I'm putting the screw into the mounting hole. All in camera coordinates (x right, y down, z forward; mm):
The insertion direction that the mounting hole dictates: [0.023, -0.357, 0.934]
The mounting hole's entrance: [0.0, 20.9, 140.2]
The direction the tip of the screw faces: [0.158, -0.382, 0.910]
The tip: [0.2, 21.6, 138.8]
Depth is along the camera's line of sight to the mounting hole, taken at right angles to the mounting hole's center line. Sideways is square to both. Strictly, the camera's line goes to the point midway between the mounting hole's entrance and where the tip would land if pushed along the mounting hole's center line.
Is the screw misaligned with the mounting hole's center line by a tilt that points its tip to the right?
Yes
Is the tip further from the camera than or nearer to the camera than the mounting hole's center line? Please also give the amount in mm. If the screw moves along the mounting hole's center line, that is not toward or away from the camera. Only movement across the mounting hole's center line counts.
0.2 mm further
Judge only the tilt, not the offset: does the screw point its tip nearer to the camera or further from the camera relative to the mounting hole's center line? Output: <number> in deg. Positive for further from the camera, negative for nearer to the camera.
-2.2
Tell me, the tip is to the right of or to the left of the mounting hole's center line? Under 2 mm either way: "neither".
neither
